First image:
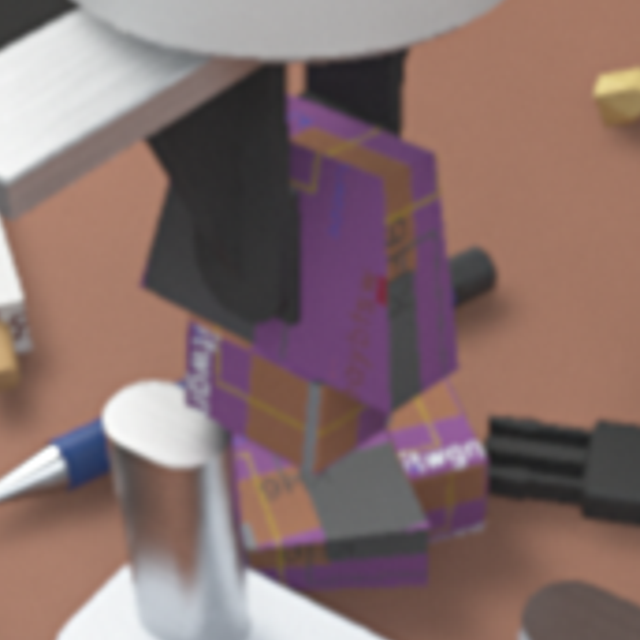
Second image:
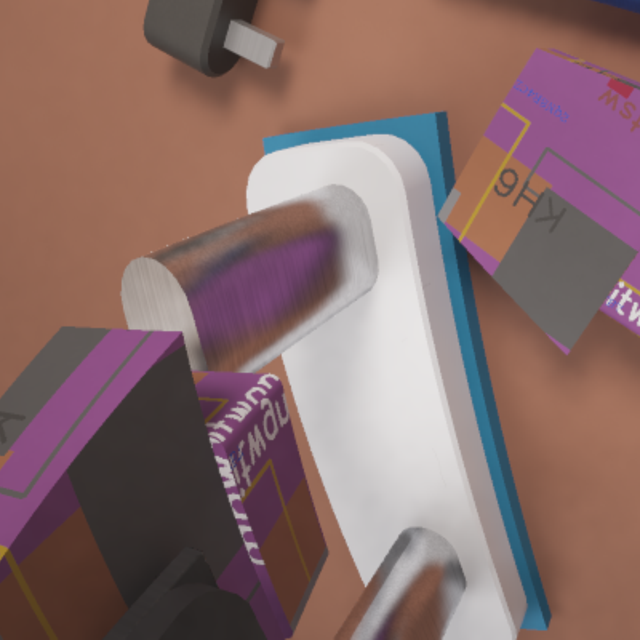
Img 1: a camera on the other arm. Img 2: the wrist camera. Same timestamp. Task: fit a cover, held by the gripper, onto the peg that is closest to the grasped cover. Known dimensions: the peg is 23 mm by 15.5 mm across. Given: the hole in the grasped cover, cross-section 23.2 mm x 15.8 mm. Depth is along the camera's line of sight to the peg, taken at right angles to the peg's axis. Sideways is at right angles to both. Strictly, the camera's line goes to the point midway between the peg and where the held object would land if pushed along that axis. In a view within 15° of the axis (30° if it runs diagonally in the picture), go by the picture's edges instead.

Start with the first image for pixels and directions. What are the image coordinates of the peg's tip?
(168,423)

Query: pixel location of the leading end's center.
(287,414)

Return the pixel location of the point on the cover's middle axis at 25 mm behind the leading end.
(298,280)

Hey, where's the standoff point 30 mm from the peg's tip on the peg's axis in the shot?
(150,282)

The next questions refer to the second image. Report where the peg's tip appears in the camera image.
(163,339)

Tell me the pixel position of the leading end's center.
(238,468)

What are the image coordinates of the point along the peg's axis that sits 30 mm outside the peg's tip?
(0,438)

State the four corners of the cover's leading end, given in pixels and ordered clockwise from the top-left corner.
(151,367), (281,373), (332,557), (208,544)

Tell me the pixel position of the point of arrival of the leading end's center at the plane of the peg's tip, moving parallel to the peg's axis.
(250,457)

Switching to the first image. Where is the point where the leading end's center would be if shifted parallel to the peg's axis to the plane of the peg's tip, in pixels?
(288,427)

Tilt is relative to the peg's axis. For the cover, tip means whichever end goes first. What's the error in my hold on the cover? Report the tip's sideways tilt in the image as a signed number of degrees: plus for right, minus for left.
-7.2°

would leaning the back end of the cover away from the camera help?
no

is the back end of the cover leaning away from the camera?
yes

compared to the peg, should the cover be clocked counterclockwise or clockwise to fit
counterclockwise

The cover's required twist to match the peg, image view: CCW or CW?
CCW

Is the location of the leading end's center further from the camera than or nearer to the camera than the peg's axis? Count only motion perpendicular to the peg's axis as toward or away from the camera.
nearer

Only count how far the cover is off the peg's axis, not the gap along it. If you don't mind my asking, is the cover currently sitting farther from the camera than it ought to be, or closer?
closer
